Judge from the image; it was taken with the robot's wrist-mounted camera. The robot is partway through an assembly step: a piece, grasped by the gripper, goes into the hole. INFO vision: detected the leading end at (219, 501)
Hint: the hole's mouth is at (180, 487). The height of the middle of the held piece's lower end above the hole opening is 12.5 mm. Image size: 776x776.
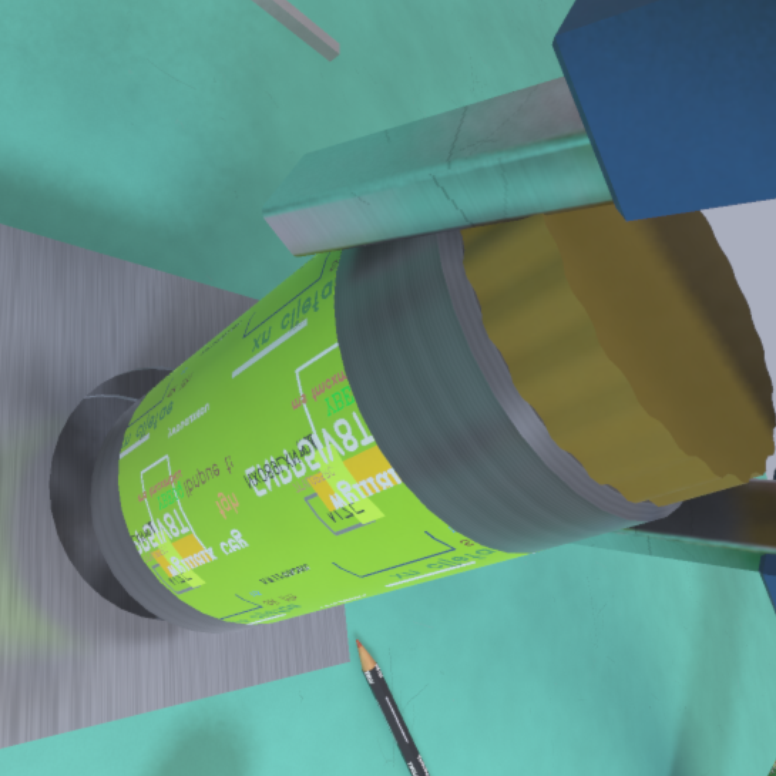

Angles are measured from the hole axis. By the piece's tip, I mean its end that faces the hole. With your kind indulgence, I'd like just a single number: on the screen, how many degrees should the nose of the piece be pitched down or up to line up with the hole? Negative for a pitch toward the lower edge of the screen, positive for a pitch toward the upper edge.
+6°
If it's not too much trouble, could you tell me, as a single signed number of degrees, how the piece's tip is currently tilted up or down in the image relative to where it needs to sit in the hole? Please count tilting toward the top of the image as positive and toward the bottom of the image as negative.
-6°
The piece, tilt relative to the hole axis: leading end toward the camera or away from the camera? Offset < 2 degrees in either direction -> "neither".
Away
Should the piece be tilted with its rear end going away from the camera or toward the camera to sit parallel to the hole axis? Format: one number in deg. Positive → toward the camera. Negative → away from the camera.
-6
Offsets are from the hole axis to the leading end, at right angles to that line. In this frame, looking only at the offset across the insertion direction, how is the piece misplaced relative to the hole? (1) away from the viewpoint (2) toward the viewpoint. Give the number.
1
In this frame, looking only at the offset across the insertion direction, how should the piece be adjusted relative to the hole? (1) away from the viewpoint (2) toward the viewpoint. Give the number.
2
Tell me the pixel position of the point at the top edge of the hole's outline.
(145, 367)
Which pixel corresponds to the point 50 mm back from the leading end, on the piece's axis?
(338, 440)
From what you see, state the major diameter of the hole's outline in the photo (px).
255 px
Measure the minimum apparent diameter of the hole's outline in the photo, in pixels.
226 px
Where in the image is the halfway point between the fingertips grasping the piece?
(429, 379)
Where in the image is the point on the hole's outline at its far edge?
(272, 460)
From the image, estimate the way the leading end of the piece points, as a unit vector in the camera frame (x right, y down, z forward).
[-0.69, 0.37, 0.62]
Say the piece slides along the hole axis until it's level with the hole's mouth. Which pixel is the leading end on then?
(190, 509)
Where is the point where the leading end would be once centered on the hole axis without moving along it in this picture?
(209, 478)
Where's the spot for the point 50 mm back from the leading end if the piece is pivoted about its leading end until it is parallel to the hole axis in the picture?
(363, 458)
